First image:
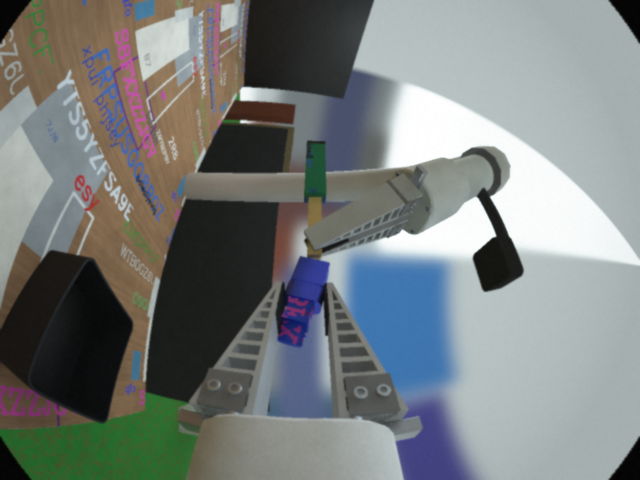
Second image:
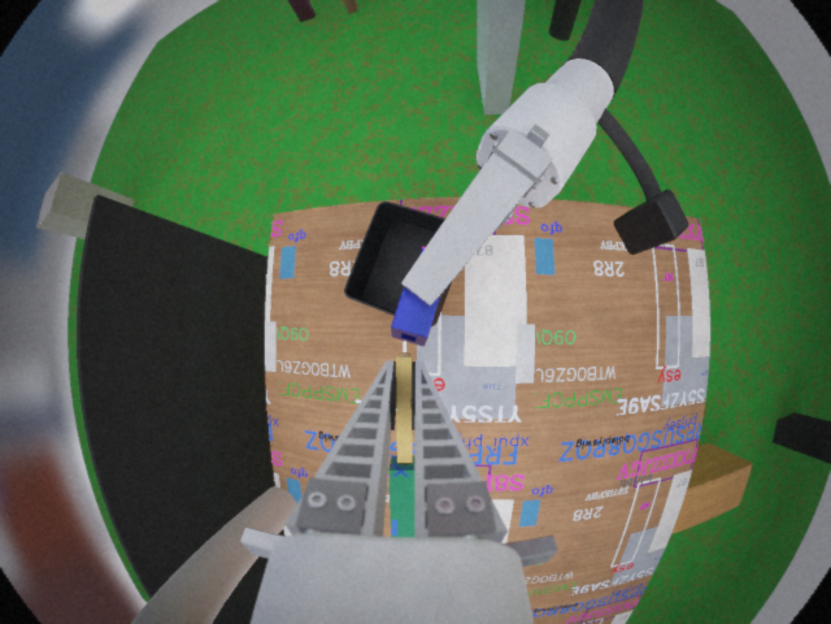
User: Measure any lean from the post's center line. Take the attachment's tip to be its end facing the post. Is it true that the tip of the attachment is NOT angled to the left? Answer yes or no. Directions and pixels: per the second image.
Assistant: no
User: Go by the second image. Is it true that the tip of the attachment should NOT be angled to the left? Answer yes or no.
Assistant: yes
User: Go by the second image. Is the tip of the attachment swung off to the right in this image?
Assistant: No.
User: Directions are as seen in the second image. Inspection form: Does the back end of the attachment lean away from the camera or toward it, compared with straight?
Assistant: The back end leans 14° away from the camera.
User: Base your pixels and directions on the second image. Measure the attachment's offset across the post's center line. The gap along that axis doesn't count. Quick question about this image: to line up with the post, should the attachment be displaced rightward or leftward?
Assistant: It should be displaced leftward.
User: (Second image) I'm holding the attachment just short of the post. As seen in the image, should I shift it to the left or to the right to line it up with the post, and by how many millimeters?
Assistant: To the left, 1.9 mm
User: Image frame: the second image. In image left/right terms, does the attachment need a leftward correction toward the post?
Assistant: Yes
